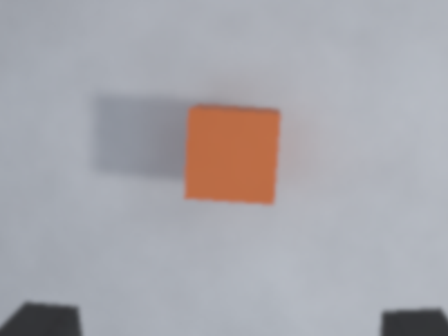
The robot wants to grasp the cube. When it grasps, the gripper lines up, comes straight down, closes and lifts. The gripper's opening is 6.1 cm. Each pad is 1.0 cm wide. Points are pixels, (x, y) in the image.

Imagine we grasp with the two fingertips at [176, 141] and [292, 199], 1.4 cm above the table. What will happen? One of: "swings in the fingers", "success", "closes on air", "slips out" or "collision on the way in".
success
